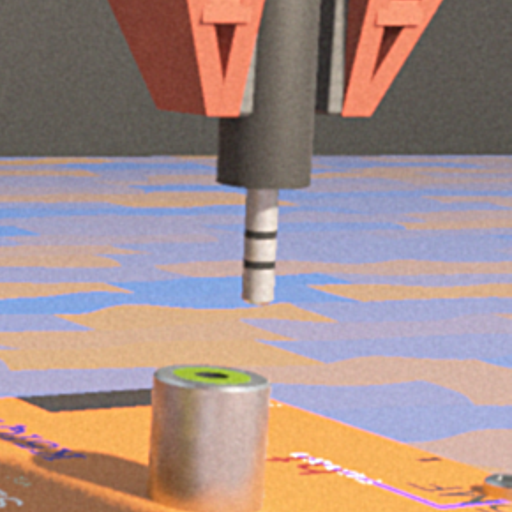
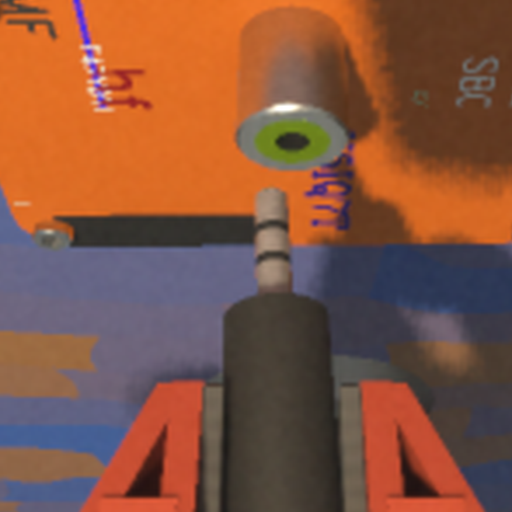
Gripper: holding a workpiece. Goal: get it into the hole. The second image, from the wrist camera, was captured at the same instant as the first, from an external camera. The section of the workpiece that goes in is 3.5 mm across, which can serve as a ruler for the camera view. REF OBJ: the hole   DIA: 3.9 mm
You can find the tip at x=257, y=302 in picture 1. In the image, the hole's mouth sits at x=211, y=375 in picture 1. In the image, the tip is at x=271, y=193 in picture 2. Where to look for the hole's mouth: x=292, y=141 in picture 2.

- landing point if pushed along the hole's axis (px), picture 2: x=271, y=120
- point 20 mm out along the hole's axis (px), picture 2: x=293, y=306
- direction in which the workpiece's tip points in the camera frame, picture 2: [-0.04, -0.71, 0.70]
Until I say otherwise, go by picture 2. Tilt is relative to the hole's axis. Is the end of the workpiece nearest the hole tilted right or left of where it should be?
left
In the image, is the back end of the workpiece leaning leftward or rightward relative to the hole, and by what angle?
Rightward, 2°
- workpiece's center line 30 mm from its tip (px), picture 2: x=283, y=493
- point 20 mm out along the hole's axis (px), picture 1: x=222, y=207
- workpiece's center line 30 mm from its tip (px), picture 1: x=269, y=42
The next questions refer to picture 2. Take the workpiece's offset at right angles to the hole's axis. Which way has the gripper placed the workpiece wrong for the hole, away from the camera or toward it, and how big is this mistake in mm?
Toward the camera, 4.2 mm.
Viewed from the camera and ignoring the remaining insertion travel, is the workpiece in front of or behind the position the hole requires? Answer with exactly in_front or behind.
in_front
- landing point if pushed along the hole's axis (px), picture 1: x=251, y=382
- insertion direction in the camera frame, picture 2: [0.00, -0.73, 0.68]
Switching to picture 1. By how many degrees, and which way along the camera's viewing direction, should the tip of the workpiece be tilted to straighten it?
3° toward the camera
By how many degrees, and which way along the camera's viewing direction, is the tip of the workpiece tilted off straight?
3° away from the camera
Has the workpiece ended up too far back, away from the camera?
No
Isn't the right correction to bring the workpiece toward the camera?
No
